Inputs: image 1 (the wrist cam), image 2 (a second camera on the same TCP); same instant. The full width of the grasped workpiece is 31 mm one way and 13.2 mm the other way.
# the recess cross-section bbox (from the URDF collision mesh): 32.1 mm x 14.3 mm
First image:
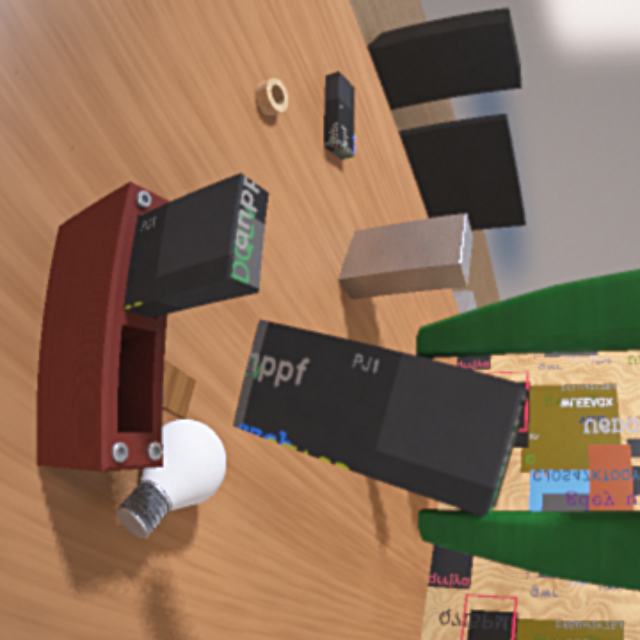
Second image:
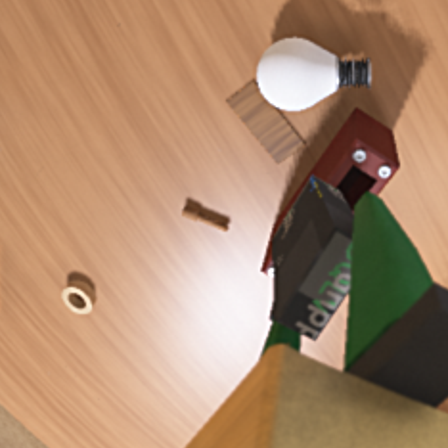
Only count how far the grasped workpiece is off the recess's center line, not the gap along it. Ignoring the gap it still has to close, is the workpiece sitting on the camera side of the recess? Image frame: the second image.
Yes
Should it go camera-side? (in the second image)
No.
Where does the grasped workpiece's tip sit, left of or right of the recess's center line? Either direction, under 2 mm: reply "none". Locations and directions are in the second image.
left
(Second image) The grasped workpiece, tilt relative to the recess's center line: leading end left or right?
left
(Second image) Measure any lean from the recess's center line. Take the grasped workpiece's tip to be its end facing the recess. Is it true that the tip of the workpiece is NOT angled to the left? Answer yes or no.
no
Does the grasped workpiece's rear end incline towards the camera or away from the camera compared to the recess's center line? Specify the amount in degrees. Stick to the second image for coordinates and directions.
towards, 15°
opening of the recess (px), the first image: [136, 379]
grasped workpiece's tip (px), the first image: [257, 374]
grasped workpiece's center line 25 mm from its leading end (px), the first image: [326, 395]
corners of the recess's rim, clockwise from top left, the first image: [121, 324], [156, 331], [152, 433], [117, 433]
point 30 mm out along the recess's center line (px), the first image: [201, 371]
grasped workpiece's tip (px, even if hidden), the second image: [305, 214]
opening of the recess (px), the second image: [346, 197]
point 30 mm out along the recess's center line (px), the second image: [345, 230]
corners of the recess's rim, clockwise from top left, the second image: [353, 164], [378, 180], [340, 229], [315, 214]
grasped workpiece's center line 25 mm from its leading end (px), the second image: [310, 232]
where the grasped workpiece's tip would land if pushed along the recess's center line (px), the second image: [311, 178]
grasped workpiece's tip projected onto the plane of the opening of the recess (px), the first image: [179, 382]
